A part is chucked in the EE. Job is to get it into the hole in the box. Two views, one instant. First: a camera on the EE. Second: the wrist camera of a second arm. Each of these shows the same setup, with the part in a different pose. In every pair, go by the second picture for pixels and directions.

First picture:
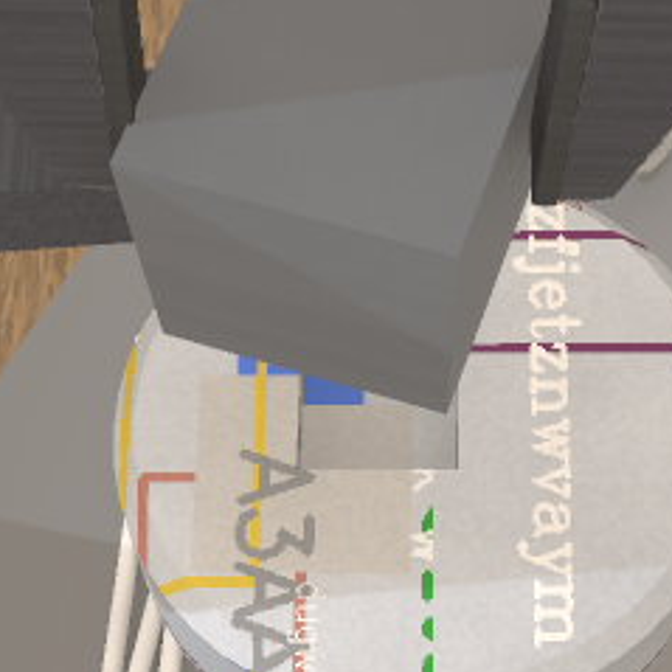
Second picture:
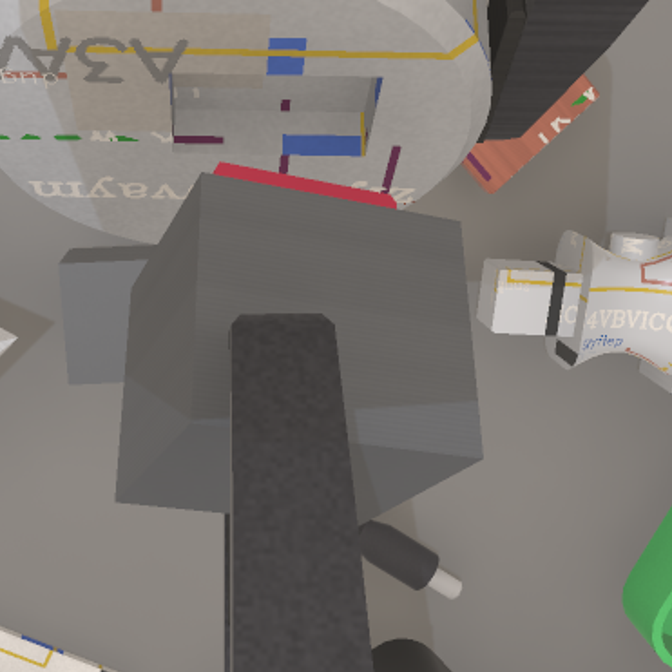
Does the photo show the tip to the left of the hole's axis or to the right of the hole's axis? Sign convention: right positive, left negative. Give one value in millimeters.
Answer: 1.4
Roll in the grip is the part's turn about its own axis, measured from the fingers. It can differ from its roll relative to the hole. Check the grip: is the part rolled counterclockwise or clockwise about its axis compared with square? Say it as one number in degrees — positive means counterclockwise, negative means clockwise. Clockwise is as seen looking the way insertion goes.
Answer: -18
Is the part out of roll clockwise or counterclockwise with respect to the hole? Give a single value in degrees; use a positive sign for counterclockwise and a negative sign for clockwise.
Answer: -18
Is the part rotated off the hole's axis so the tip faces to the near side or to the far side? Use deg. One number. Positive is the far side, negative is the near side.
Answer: 0
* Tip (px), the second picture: (285, 206)
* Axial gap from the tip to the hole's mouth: 12.1 mm

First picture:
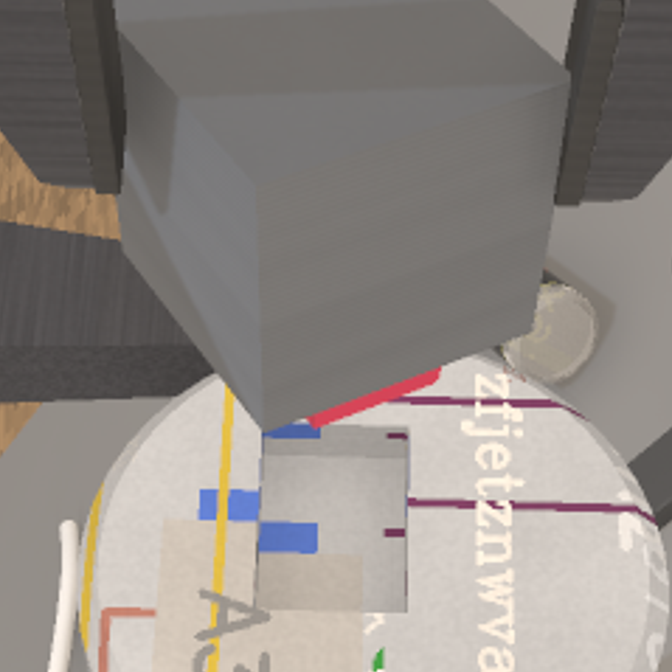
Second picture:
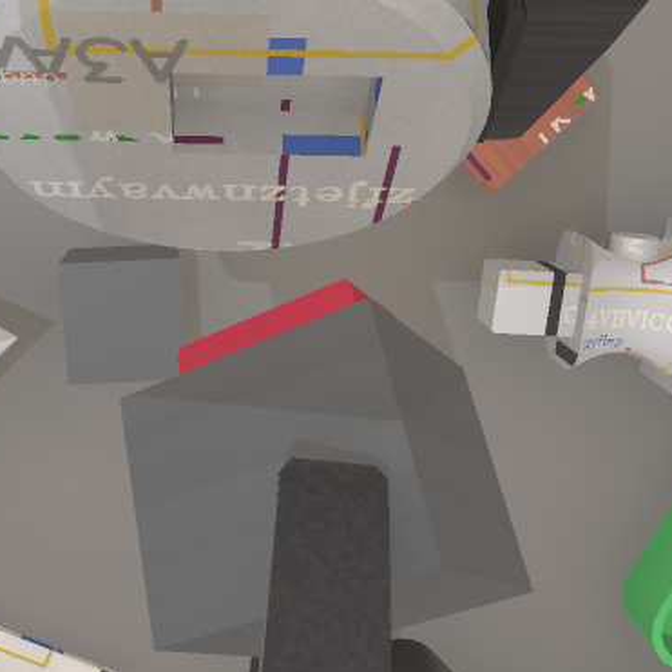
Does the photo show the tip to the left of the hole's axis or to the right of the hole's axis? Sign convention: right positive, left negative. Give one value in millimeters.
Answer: 1.5
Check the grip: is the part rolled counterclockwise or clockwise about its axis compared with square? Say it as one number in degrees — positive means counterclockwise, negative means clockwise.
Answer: 31
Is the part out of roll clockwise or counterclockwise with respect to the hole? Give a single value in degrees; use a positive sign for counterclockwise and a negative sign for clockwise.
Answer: 31
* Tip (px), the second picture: (287, 329)
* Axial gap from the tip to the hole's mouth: 26.1 mm
